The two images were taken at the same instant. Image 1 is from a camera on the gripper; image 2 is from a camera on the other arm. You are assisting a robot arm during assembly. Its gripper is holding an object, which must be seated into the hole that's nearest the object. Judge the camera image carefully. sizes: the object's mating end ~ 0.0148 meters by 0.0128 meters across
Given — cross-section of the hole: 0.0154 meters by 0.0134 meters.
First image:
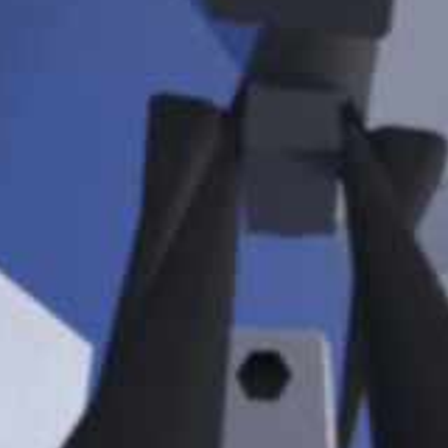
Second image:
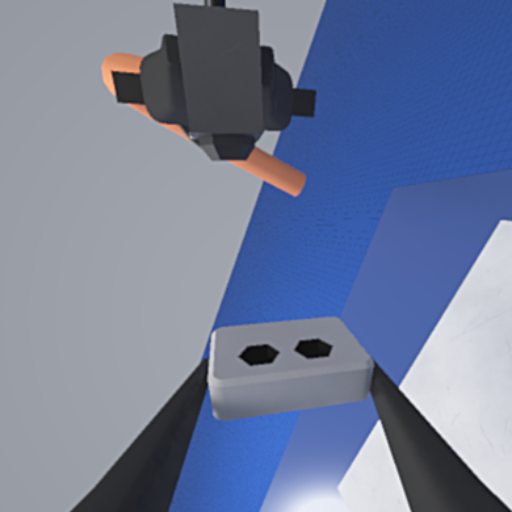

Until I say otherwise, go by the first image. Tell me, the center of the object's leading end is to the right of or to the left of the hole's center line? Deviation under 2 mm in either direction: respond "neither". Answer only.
right
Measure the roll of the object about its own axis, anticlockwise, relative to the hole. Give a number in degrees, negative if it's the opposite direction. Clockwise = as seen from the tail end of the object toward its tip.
0
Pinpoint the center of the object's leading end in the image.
(288, 221)
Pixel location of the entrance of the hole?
(263, 374)
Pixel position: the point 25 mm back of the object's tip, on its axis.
(292, 129)
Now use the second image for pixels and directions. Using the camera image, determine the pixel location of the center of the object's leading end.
(229, 160)
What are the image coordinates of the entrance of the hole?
(259, 354)
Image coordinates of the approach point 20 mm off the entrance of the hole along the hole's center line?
(256, 303)
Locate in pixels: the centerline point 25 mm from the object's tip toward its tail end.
(219, 40)
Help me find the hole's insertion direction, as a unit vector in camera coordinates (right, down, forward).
[0.01, 0.90, 0.44]
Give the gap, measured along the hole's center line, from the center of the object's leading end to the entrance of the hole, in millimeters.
62.2 mm
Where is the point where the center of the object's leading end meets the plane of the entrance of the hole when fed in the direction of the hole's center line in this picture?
(245, 352)
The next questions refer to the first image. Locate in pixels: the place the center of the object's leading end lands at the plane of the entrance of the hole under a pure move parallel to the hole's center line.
(282, 383)
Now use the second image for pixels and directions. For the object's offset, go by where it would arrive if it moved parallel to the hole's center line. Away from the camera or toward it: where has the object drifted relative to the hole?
Away from it
